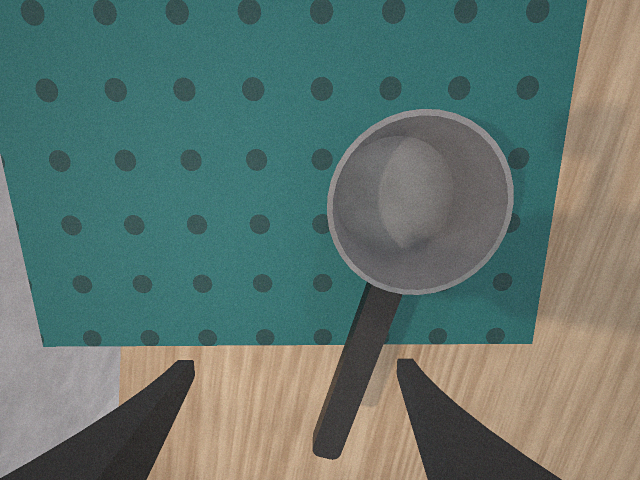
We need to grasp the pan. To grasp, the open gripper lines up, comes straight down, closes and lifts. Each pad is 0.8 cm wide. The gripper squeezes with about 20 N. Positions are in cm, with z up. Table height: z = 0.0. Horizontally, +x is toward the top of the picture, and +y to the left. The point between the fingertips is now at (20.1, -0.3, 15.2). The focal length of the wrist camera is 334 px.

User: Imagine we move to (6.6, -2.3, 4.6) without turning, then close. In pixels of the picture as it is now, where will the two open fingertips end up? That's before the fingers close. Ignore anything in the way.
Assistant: (282, 434) and (383, 434)

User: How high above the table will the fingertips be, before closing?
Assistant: 4.6 cm

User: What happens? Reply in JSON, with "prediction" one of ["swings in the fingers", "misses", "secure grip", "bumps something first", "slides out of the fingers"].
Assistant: {"prediction": "swings in the fingers"}
